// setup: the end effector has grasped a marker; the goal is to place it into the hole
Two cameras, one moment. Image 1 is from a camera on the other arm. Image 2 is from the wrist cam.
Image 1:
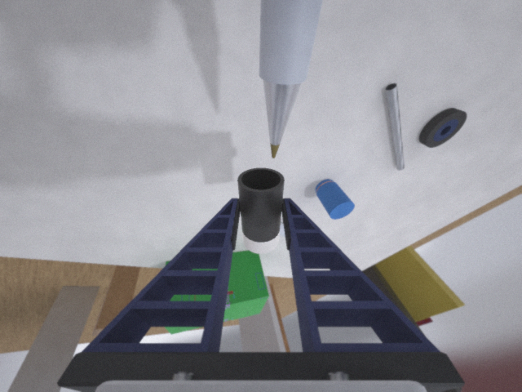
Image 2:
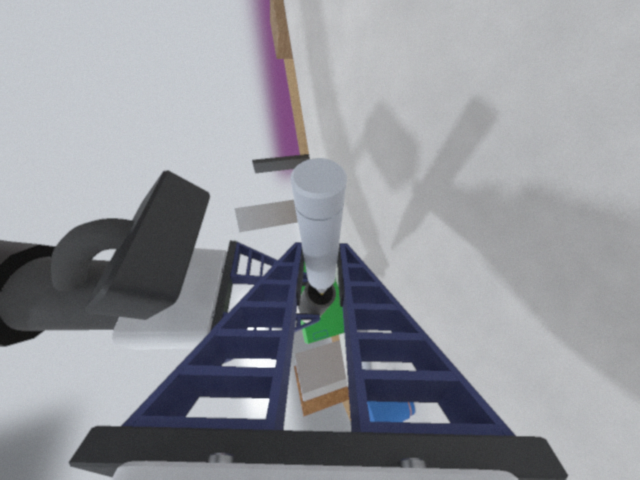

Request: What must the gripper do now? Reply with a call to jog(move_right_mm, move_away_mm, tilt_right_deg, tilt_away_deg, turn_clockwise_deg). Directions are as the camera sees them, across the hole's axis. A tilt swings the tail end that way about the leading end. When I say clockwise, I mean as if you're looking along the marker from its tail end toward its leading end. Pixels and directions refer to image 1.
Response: jog(-6.3, 2.3, -3, 14, 0)
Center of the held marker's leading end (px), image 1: (273, 157)
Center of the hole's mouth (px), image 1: (260, 178)
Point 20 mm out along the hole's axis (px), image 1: (260, 142)
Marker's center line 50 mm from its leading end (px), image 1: (290, 10)
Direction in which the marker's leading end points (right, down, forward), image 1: [-0.04, 0.63, 0.77]
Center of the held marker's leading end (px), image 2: (321, 293)
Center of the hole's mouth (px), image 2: (320, 291)
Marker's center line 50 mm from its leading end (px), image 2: (321, 265)
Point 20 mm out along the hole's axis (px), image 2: (326, 282)
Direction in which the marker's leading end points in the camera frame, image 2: [0.02, 0.51, 0.86]
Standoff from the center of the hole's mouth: 13.7 mm
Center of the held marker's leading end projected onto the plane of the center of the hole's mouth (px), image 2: (317, 299)
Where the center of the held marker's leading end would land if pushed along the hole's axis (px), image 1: (272, 181)
